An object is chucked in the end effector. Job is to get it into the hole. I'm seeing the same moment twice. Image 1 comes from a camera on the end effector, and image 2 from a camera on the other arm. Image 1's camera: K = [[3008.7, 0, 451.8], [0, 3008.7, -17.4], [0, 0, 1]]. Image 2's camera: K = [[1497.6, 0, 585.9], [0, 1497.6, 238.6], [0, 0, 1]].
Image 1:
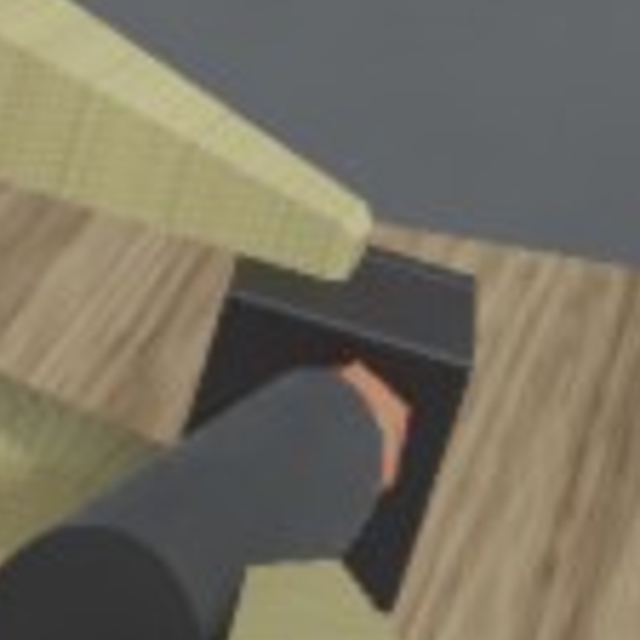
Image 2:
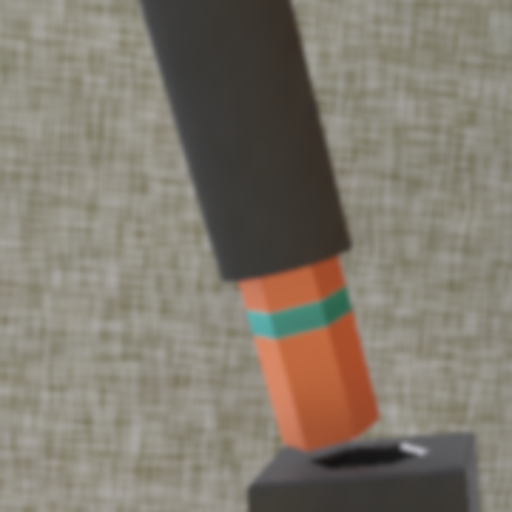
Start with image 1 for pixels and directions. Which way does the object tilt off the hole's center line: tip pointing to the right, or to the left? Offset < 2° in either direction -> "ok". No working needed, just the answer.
right
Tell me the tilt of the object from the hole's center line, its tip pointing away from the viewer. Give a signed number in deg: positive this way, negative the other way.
10
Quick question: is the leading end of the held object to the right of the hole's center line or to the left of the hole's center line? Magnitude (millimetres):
2.2 mm right
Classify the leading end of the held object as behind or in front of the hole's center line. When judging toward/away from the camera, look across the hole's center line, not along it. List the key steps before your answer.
Image 1: tip at (344,428), hole at (310,454)
Image 2: tip at (332,432), hole at (367,456)
Let g be the gap along the axis, d the offset away from image 1's camera, and s the offset to the right in image 1
s ≈ 2.2 mm
In image 1 it looks -2.5 mm out along the axis: 0.34 g + 0.94 d - 0.01 s = -2.5
In image 2 it looks 2.8 mm out along the axis: 0.98 g + 0.19 s = 2.8
Solving: g = 2.4 mm, d = -3.5 mm
Answer: in front
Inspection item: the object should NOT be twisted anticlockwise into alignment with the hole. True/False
True
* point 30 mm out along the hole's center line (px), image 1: (282,603)
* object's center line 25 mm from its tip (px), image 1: (291,479)
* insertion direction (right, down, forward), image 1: [0.02, -0.18, 0.98]
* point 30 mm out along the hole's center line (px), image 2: (344,168)
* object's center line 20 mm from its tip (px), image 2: (283,251)
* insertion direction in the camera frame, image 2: [0.07, 1.00, 0.06]
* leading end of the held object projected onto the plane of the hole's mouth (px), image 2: (334,455)
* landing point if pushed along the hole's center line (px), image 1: (346,417)
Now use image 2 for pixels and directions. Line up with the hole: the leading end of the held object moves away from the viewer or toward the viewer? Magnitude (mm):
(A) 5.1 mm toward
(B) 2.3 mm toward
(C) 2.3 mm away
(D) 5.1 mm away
B
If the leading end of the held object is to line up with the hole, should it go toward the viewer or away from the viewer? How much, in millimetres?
2.3 mm toward
